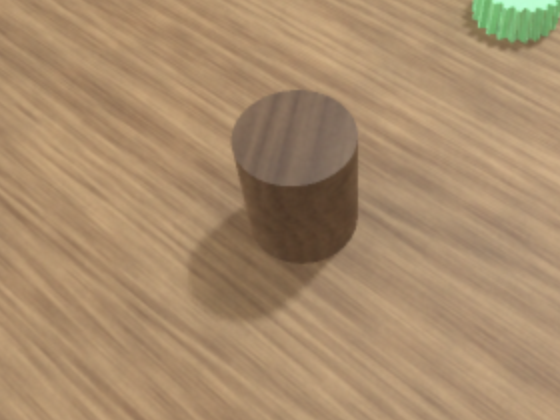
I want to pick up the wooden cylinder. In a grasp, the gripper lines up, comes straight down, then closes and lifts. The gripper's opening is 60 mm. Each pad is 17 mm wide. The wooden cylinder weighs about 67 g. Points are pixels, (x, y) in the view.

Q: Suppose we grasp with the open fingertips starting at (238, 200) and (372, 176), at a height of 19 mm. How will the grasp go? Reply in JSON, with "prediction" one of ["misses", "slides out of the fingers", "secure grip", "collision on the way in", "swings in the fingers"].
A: {"prediction": "secure grip"}
